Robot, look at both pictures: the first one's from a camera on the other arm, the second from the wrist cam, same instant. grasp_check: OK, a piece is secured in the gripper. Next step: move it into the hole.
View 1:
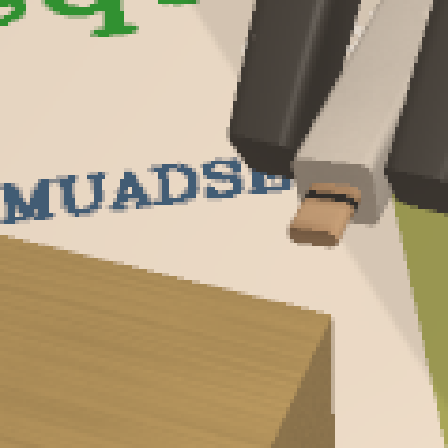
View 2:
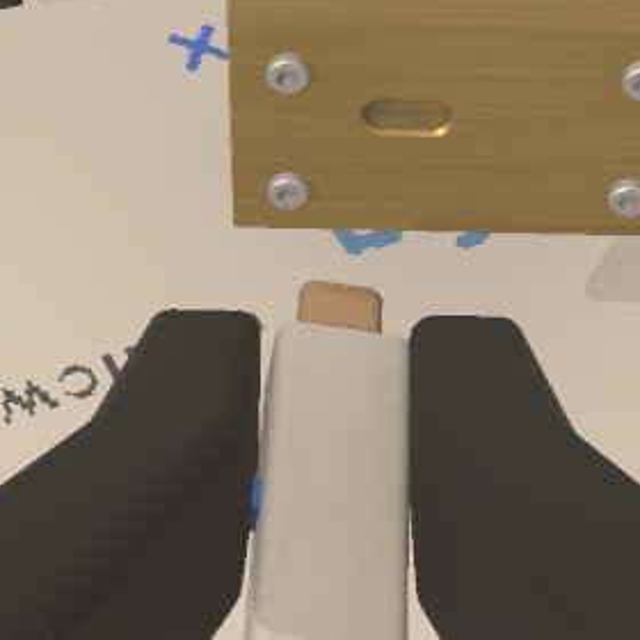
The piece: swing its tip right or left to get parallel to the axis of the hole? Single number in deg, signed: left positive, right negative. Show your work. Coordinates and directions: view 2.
Tip at (340, 294)
30 mm back along its center line: (326, 575)
If it were straight, that would be at (335, 575)
The difference has a component of 8.4 px left
At about 13.06 px/mm, that's 8.4 / 13.06 = 0.6 mm
Its tail end leans asin(0.6 / 30) = 1° that way, so its tip points right
=> 1
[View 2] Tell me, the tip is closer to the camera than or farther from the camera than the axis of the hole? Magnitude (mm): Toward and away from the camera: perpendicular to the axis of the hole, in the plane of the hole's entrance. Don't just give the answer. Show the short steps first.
View 2: tip at (340, 294), hole at (406, 117)
View 1: tip at (312, 237), hole at (205, 345)
Let g be the gap along the axis, d the offset away from view 2's camera, and s the offset to the right in view 2
s ≈ -6.0 mm
In view 2 it looks 15.4 mm out along the axis: 0.65 g + 0.76 d + 0.02 s = 15.4
In view 1 it looks 18.7 mm out along the axis: 0.8 g - 0.56 d - 0.22 s = 18.7
Solving: g = 22.5 mm, d = 1.2 mm
=> farther, 1.2 mm
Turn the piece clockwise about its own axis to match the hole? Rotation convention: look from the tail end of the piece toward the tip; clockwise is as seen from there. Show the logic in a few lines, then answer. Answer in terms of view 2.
Across its tip, its midline runs from (299, 288) to (381, 300)
Matched to the hole, that would run from (299, 292) to (382, 296)
So it's rolled about 9° clockwise
=> no
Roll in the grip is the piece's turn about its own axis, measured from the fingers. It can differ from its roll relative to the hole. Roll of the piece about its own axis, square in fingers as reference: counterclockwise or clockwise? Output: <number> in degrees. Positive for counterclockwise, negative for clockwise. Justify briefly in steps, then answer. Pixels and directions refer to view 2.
Across its tip, its midline runs from (299, 288) to (381, 300)
Square in the fingers, that would run from (299, 292) to (382, 296)
So it's rolled about 9° clockwise
=> -9
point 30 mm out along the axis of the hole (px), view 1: (288, 182)
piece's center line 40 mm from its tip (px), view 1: (413, 44)
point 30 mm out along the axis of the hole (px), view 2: (410, 350)
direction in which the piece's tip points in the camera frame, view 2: [0.06, -0.62, 0.78]
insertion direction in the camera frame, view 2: [0.04, -0.62, 0.79]
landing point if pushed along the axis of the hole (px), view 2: (344, 126)
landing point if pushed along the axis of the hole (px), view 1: (250, 363)
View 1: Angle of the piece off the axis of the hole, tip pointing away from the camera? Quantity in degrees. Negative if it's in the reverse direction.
0
